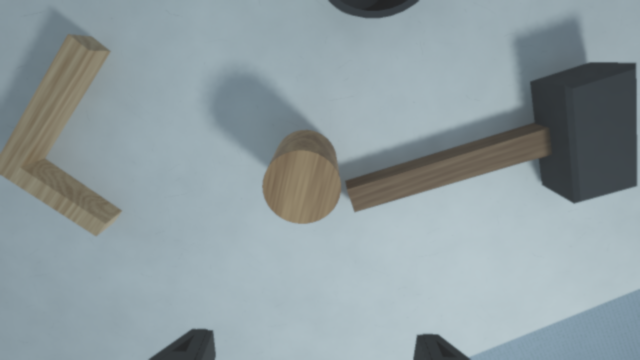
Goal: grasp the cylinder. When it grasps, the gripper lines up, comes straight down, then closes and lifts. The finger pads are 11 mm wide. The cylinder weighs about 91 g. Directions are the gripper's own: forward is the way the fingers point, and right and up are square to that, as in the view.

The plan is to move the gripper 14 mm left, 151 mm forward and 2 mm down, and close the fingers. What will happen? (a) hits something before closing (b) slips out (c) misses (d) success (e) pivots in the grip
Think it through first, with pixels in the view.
Open fingertips: [256, 181] and [341, 183]
Their height above the table: 47 mm
Way in: clear.
The fingers overlap it by 20 mm from their tips.
Width at the pads: 53 mm
Once gripped, the pads press on it head-on.
Weight: about 91 g
Center of mass: [304, 172], 3 mm horizontally from the middle of where it's gripped
The pads can hold that.
Answer: d

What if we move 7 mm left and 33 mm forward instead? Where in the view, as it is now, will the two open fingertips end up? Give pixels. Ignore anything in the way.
[222, 277] and [376, 280]

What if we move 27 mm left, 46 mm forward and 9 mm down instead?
[187, 274] and [326, 277]

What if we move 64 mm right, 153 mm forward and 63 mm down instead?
[357, 253] and [434, 254]

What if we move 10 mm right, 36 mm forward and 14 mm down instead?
[265, 301] and [411, 304]
